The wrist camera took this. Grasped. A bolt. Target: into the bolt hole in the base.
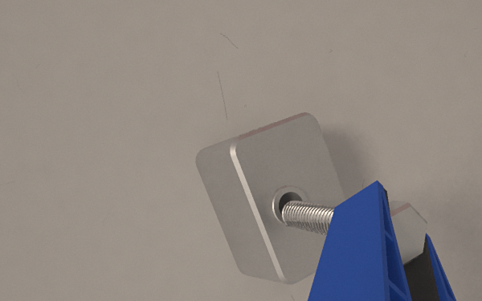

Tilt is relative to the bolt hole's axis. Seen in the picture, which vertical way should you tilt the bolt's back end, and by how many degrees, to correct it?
Up, 6°
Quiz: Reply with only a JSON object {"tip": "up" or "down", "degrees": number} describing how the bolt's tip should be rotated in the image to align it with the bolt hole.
{"tip": "down", "degrees": 6}
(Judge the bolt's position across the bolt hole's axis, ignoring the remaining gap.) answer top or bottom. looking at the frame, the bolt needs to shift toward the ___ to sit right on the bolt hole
top
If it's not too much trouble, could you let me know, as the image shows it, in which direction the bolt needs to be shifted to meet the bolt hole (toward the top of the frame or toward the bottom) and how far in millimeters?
Toward the top of the frame, 2.9 mm
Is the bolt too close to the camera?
Yes.
